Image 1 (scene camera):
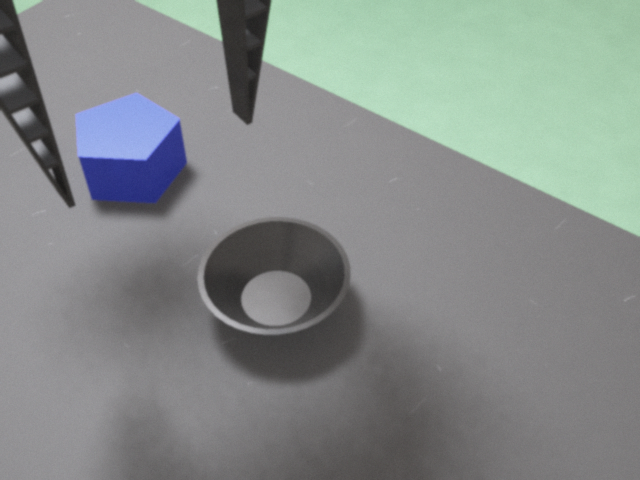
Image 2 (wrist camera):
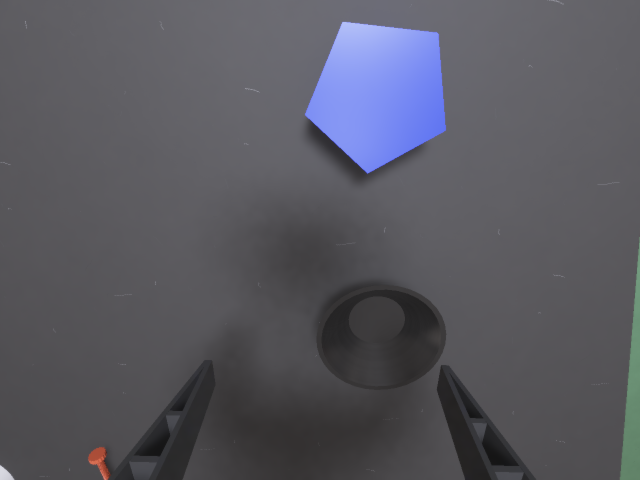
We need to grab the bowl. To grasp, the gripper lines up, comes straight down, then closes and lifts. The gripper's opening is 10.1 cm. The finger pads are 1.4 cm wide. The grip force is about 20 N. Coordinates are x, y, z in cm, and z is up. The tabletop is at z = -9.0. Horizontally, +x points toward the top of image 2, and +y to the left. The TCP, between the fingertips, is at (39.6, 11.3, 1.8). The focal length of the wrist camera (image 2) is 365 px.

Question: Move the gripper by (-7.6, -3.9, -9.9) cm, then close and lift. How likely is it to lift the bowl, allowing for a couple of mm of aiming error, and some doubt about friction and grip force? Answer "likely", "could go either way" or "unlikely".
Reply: could go either way
